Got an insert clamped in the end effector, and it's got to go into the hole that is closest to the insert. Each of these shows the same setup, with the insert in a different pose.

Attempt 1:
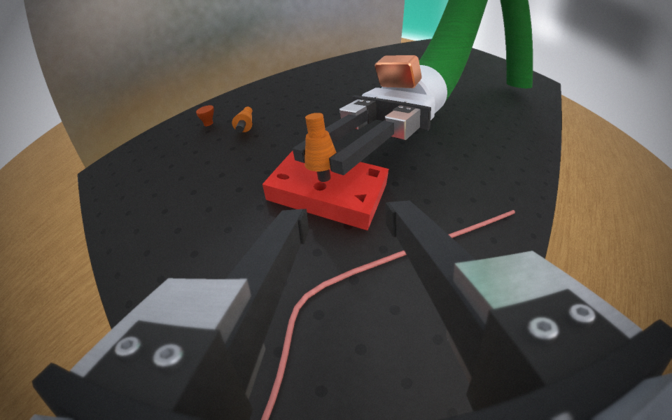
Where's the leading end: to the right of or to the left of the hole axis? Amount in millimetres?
right, 3.8 mm
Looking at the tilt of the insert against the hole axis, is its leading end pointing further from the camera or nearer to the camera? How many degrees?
nearer, 6 degrees
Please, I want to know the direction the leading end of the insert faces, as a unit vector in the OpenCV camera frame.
[0.11, 0.76, 0.64]

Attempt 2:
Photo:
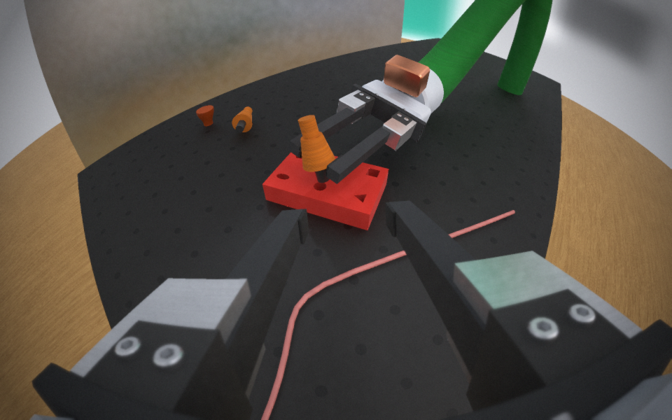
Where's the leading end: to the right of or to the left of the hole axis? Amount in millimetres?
right, 3.3 mm
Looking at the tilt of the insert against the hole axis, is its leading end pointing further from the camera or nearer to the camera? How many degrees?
nearer, 11 degrees
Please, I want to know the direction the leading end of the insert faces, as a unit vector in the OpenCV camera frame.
[0.22, 0.79, 0.57]

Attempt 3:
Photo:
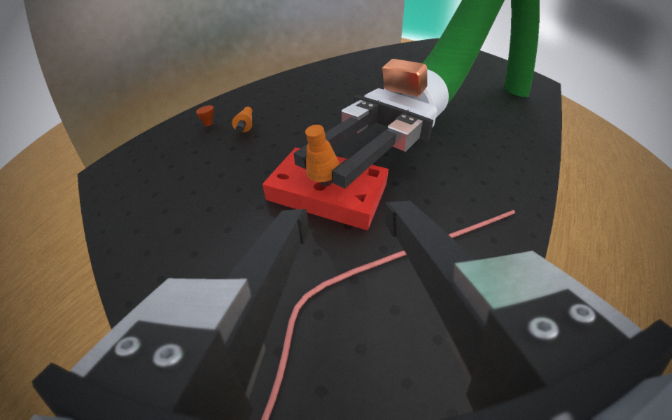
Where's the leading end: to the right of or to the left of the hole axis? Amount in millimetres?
right, 5.1 mm
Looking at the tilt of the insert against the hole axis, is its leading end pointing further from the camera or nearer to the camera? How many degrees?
further, 8 degrees
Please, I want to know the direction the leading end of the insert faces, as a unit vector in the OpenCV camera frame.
[0.12, 0.57, 0.81]

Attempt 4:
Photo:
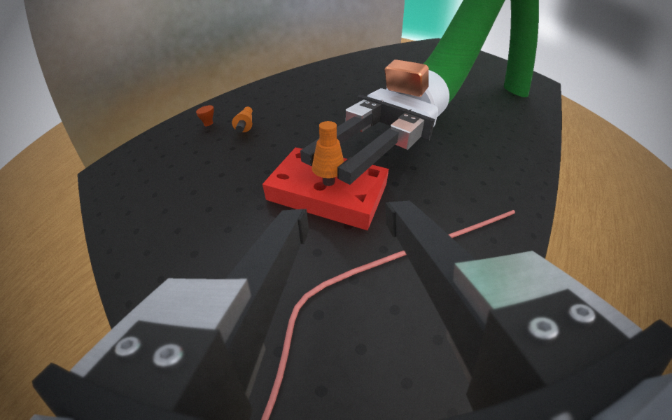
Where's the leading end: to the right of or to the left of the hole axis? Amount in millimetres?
right, 7.3 mm
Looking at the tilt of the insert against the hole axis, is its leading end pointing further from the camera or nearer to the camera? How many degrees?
0 degrees
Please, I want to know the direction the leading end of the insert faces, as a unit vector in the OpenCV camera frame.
[0.00, 0.69, 0.72]

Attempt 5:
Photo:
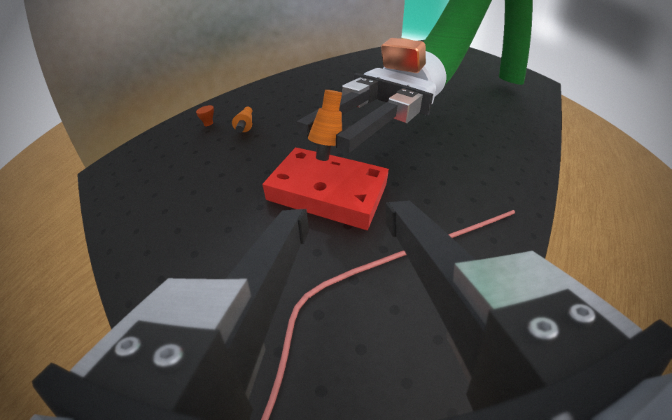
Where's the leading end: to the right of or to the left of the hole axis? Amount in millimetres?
right, 2.5 mm
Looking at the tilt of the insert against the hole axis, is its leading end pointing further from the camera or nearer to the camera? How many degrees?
nearer, 15 degrees
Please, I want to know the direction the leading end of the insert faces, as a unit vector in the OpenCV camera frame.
[-0.17, 0.85, 0.49]

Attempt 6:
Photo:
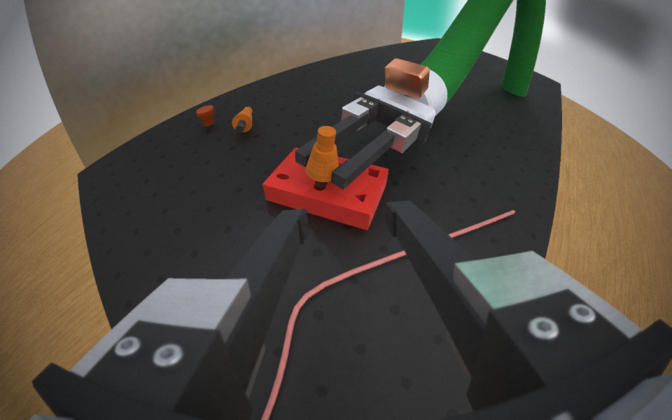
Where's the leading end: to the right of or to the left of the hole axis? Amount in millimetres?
right, 1.0 mm
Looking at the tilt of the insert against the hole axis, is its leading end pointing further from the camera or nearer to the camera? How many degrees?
further, 7 degrees
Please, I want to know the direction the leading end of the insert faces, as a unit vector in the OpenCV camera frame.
[-0.11, 0.60, 0.79]
